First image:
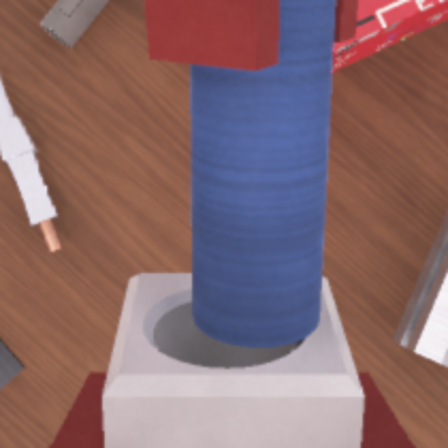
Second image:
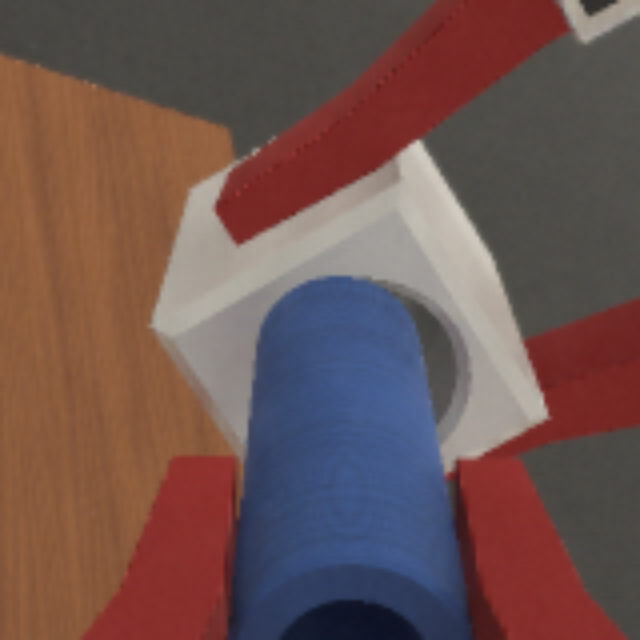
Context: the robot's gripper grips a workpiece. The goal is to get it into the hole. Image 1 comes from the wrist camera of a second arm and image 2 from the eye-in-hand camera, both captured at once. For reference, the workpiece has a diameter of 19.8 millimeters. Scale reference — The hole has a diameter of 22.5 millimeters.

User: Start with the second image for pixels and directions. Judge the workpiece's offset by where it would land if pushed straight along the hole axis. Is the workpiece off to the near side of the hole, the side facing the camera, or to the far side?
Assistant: near
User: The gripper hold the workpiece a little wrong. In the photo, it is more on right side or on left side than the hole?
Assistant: Left side
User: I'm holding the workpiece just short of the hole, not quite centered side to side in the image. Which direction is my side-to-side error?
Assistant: Leftward.
